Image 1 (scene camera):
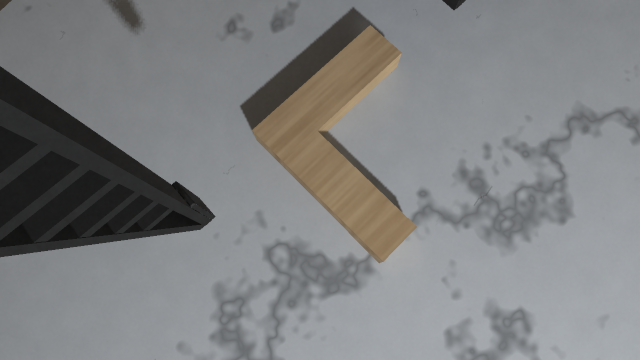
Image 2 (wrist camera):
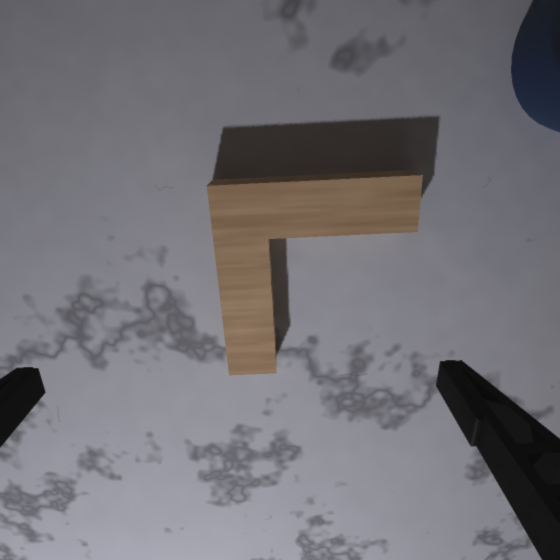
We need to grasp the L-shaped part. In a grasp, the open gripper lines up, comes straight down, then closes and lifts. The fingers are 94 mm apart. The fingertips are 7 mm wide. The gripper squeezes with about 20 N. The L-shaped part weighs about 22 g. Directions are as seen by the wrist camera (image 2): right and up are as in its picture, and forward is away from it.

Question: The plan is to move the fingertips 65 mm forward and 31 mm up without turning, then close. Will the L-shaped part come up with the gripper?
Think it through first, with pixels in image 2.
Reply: Open fingertips: (140, 261) and (374, 257)
Their height above the table: 5 mm
Way in: clear.
The fingers overlap it by 8 mm from their tips.
Width at the pads: 20 mm
Once gripped, the pads press on it head-on.
Weight: about 22 g
Center of mass: (282, 251), 15 mm horizontally from the middle of where it's gripped
The pads can hold that.
Answer: Yes.

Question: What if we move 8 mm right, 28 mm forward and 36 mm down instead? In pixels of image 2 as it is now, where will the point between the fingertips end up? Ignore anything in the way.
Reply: (274, 472)

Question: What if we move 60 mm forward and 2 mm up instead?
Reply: (255, 334)
